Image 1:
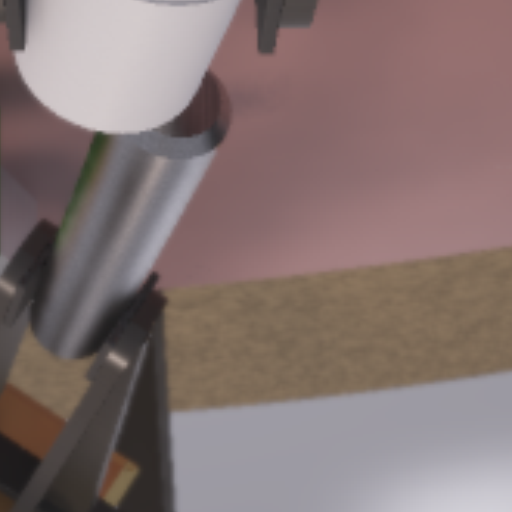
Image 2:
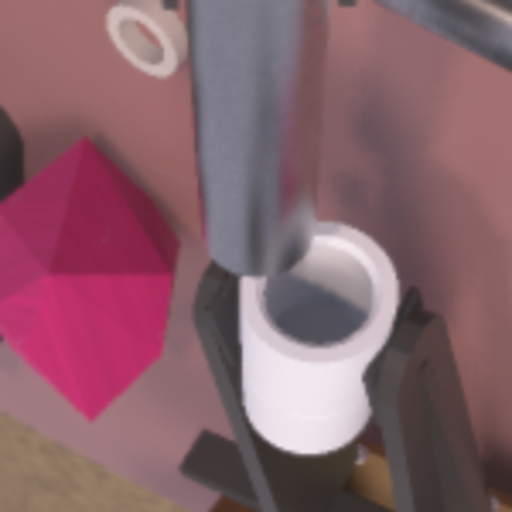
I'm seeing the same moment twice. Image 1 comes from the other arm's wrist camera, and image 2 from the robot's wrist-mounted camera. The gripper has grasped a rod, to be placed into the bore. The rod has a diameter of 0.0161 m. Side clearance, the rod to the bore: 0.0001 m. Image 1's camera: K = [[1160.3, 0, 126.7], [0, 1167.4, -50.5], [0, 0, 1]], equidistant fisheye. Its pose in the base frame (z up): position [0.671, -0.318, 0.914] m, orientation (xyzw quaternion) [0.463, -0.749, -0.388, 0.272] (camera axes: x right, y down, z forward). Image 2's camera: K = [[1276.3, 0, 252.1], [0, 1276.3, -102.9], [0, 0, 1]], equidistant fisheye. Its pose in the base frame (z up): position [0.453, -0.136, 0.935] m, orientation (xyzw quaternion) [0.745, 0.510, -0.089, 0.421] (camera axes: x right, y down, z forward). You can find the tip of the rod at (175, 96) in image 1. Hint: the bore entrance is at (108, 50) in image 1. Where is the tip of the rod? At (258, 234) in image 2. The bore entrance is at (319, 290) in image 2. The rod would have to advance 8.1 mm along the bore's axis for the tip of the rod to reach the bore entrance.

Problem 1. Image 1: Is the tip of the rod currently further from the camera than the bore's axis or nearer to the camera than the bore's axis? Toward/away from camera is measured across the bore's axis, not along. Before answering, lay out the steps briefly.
Image 1: tip at (175, 96), bore at (108, 50)
Image 2: tip at (258, 234), bore at (319, 290)
Let g be the gap along the axis, d the offset away from image 1's camera, and s the offset to the right in image 1
s ≈ 9.8 mm
In image 1 it looks 2.6 mm out along the axis: 0.61 g - 0.79 d + 0.05 s = 2.6
In image 2 it looks 7.2 mm out along the axis: 0.41 g + 0.91 d + 0.07 s = 7.2
Solving: g = 8.0 mm, d = 3.5 mm
Answer: further
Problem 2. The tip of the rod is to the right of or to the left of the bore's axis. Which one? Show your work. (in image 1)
Tip at (175, 96), bore at (108, 50)
Gap along the axis ≈ 8.1 mm
Pushed straight in, it lands at (192, 60)
Its miss has a component of 81.0 px to the right
Scale that way ≈ 8.26 px/mm
Offset = 81.0 / 8.26 = 9.8 mm
Answer: right
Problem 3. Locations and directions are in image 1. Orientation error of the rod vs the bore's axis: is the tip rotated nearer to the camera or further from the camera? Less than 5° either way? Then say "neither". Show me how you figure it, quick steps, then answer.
Tip at (175, 96)
50 mm back along its center line: (102, 254)
If it were straight, that would be at (97, 262)
The difference has a component of 9.3 px further from the camera
At about 5.4 px/mm, that's 9.3 / 5.4 = 1.7 mm
Its rear end leans asin(1.7 / 50) = 2° that way, so its tip points nearer to the camera
Answer: neither
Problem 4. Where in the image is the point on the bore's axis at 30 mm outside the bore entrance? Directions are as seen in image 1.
(64, 171)
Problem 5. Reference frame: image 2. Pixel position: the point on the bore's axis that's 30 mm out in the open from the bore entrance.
(328, 193)
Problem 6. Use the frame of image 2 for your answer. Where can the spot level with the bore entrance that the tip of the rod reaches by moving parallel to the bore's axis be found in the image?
(258, 258)
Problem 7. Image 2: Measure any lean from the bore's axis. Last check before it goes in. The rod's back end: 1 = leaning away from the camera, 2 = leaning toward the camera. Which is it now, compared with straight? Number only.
1
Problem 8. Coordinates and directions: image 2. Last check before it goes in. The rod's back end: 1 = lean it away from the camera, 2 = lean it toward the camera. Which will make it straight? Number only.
2
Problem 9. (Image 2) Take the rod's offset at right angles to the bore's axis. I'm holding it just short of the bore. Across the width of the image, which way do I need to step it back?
To the right.
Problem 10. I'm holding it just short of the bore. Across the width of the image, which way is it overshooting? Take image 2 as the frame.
To the left.
